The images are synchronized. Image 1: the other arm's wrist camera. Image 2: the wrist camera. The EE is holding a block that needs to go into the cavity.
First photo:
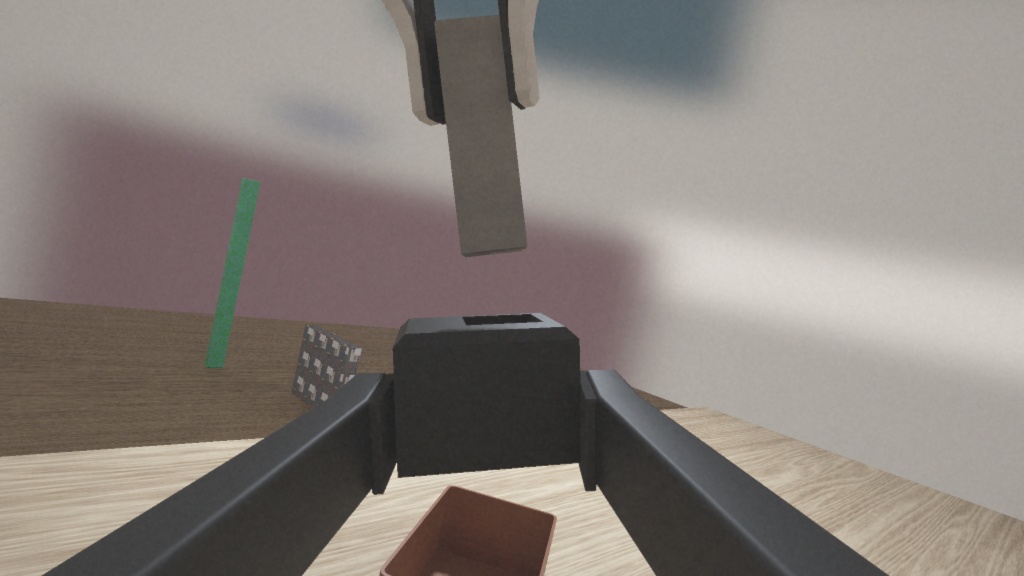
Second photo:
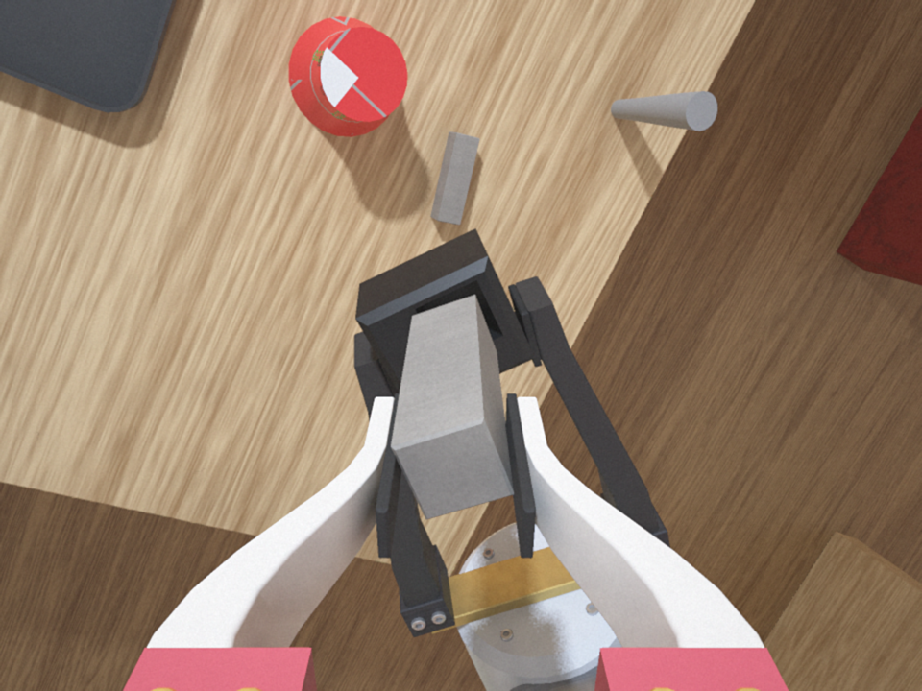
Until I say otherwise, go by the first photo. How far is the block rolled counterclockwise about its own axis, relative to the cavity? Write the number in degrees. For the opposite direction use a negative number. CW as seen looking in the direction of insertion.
-5
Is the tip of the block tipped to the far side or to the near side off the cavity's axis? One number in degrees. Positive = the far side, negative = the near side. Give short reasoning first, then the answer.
If it were straight, the block would be seen about 90° from end-on
It's seen about 92° from end-on
Its tail end leans 92 - 90 = 2° to the far side, so its tip points to the near side
Answer: -2
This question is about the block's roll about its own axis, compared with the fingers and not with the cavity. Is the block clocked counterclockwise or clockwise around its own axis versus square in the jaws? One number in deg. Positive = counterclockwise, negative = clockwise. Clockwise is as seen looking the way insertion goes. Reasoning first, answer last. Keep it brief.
Across its tip, its midline runs from x=464, y=256 to x=523, y=250
Square in the fingers, that would run from x=466, y=256 to x=521, y=249
So it's rolled about 20° counterclockwise
Answer: 20
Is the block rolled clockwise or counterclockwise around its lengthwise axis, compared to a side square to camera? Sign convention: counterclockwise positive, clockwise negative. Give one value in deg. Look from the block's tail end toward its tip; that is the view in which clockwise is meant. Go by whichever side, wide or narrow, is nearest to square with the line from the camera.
2
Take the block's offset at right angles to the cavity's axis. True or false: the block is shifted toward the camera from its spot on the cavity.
False
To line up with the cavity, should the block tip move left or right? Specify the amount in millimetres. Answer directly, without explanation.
right, 1.3 mm
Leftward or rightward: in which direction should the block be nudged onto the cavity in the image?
Rightward
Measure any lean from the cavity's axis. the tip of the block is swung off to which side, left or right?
right
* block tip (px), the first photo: x=493, y=253
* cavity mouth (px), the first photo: x=500, y=319
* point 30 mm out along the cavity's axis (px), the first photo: x=497, y=197
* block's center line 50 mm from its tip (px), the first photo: x=471, y=56
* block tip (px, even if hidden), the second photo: x=455, y=333
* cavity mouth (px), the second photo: x=459, y=322
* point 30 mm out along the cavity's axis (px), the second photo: x=472, y=374
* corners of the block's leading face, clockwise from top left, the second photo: x=415, y=316, x=473, y=296, x=493, y=349, x=437, y=367
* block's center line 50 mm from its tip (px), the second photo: x=454, y=450
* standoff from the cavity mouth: 16.3 mm
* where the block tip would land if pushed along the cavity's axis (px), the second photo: x=449, y=307
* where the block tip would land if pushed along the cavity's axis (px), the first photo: x=495, y=317
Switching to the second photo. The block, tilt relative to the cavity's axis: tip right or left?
right
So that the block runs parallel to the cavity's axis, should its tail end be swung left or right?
right
